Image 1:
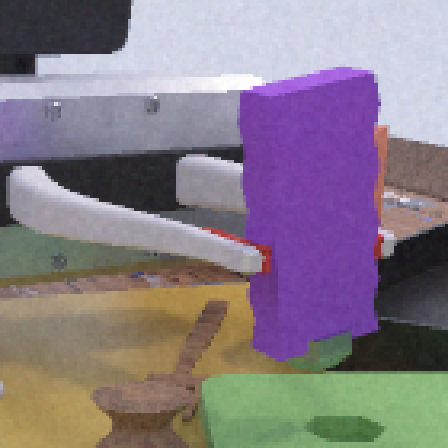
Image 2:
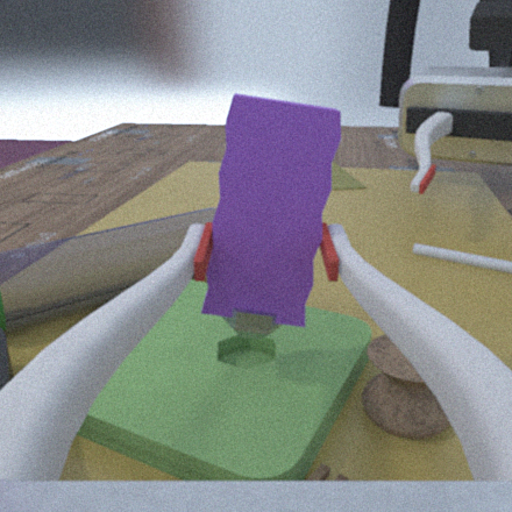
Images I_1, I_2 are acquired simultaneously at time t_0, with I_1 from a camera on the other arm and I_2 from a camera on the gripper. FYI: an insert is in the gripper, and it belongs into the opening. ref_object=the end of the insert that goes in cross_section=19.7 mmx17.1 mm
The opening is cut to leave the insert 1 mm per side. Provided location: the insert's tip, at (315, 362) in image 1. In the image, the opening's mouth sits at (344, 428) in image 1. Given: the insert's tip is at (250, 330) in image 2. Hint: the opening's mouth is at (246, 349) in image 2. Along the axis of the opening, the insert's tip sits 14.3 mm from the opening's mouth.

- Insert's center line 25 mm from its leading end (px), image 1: (312, 266)
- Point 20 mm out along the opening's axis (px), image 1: (351, 350)
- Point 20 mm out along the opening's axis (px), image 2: (245, 294)
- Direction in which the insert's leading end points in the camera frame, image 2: [-0.15, 0.95, 0.27]
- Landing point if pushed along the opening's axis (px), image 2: (251, 371)
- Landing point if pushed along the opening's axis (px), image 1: (311, 415)
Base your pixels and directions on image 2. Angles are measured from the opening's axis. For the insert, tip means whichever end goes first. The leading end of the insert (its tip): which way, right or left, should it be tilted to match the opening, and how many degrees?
Right, 9°
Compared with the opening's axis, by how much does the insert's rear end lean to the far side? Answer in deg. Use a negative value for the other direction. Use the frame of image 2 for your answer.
3
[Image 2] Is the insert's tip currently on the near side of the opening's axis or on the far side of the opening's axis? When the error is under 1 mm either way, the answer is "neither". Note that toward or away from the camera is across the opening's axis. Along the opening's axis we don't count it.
Near side
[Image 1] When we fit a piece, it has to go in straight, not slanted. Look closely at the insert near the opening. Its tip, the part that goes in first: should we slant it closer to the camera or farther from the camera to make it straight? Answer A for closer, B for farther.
A
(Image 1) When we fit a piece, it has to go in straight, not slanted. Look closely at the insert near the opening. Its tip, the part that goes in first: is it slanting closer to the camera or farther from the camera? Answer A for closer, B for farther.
B
